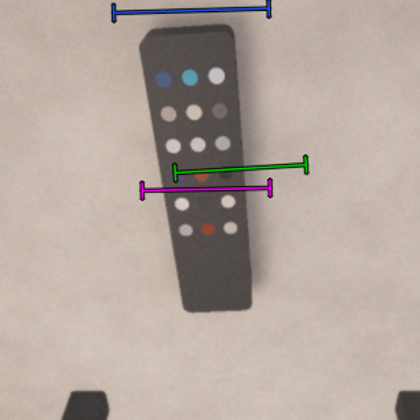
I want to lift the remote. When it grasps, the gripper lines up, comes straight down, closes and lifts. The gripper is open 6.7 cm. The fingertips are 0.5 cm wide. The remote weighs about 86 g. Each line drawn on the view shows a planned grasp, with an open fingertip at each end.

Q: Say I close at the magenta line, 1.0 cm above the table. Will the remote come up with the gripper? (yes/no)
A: yes
